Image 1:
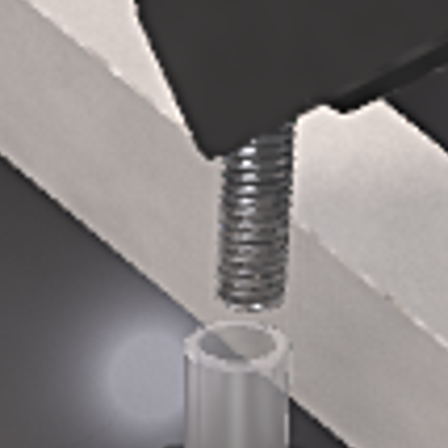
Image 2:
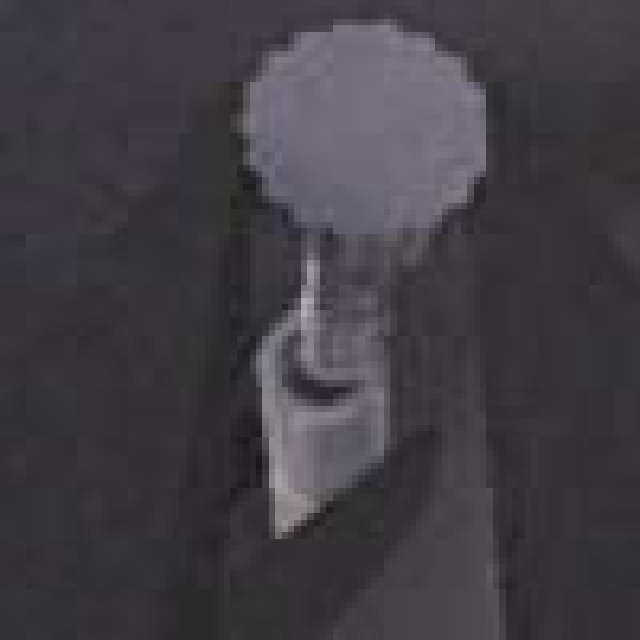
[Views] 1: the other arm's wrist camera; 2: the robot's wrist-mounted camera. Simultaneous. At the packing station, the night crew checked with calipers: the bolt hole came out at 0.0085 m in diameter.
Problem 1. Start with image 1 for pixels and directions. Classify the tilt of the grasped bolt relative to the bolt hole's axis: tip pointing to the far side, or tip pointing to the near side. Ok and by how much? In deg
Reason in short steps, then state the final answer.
Tip at (249, 298)
10 mm back along its center line: (254, 211)
If it were straight, that would be at (251, 212)
The difference has a component of 1.6 px to the far side
At about 3.5 px/mm, that's 1.6 / 3.5 = 0.5 mm
Its rear end leans asin(0.5 / 10) = 3° that way, so its tip points to the near side
Answer: near side, 3°
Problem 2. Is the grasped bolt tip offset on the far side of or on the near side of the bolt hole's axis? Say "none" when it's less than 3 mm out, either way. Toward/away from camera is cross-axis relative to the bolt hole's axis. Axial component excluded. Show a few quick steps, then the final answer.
Image 1: tip at (249, 298), bolt hole at (237, 343)
Image 2: tip at (339, 343), bolt hole at (323, 362)
Let g be the gap along the axis, d the offset away from image 1's camera, and s the offset to the right in image 1
s ≈ 1.3 mm
In image 1 it looks 4.8 mm out along the axis: 0.89 g + 0.46 d = 4.8
In image 2 it looks 1.5 mm across the axis (right is positive): 0.77 d + 0.64 s = 1.5
Solving: g = 4.9 mm, d = 0.9 mm
Answer: none
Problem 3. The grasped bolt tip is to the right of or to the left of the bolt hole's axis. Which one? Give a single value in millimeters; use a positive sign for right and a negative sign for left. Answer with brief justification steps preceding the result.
Tip at (249, 298), bolt hole at (237, 343)
Gap along the axis ≈ 5.0 mm
Pushed straight in, it lands at (249, 339)
Its miss has a component of 11.8 px right
Scale that way ≈ 9.03 px/mm
Offset = 11.8 / 9.03 = 1.3 mm
Answer: 1.3
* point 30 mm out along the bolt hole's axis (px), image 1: (241, 75)
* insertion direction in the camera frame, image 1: [-0.01, 0.90, 0.44]
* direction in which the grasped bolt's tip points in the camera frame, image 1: [-0.04, 0.92, 0.39]
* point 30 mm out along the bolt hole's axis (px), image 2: (319, 210)
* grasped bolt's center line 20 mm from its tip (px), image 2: (352, 242)
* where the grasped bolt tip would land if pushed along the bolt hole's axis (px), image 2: (340, 366)
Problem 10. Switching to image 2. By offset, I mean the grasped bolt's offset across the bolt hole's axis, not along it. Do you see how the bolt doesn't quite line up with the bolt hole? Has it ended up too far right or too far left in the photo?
It's ended up too far right.
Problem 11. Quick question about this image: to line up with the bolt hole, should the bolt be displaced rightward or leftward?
It should be displaced leftward.
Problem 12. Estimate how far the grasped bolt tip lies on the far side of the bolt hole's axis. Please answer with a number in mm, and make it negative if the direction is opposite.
-0.4
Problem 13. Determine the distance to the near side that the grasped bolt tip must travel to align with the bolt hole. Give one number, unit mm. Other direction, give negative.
-0.4
